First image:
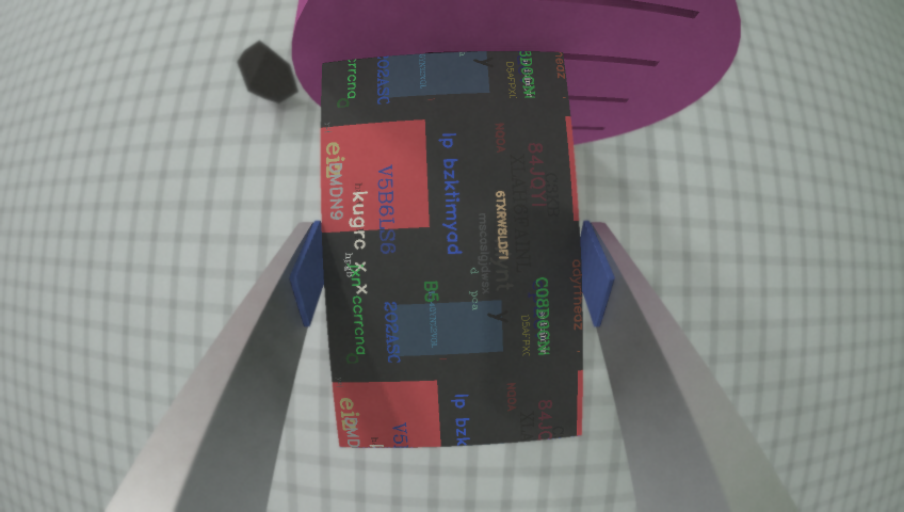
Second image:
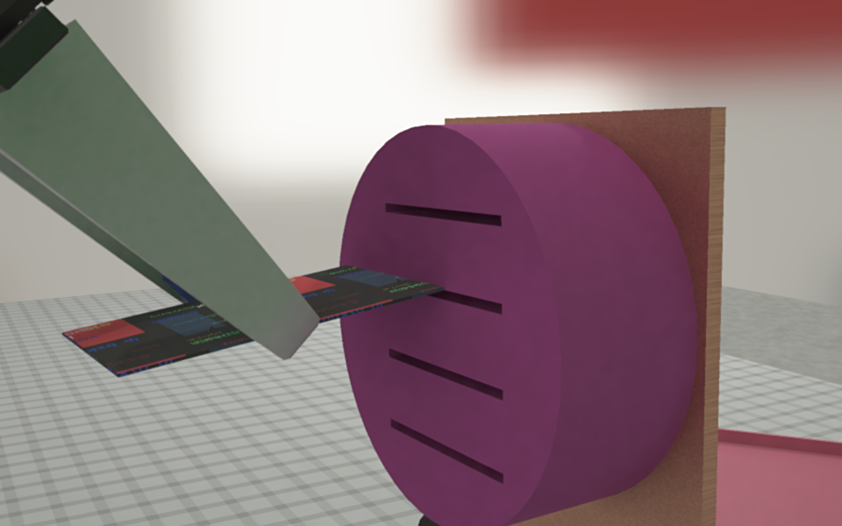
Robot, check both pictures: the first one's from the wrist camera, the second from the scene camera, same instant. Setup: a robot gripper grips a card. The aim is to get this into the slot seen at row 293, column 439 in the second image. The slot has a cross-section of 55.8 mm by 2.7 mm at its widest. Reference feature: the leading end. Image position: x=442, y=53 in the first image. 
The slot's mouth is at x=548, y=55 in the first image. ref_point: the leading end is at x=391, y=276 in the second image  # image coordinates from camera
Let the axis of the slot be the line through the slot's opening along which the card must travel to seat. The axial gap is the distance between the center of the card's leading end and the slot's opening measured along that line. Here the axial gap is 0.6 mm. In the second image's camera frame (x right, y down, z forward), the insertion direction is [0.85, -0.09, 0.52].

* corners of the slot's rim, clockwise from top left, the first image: x=425, y=52, x=659, y=61, x=655, y=66, x=426, y=58
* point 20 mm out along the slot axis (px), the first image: x=558, y=134
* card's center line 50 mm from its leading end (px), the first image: x=453, y=282
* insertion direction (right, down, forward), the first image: [-0.03, -0.99, 0.12]
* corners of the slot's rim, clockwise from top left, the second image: x=387, y=276, x=502, y=303, x=502, y=314, x=387, y=285
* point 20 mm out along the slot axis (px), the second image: x=373, y=302
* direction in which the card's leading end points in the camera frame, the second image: [0.83, -0.21, 0.51]
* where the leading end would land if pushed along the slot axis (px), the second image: x=393, y=276
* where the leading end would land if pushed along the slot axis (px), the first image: x=442, y=50
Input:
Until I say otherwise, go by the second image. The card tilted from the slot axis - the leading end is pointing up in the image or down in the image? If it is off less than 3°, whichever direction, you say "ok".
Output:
up
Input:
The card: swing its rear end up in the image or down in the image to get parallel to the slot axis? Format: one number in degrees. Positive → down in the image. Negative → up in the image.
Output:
-7
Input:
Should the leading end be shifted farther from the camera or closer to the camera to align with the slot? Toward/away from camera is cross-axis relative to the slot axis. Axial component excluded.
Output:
closer
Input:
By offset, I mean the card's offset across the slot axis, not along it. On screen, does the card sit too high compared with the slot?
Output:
Yes
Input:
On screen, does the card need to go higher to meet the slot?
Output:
No
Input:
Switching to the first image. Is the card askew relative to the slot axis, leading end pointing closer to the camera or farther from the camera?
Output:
closer
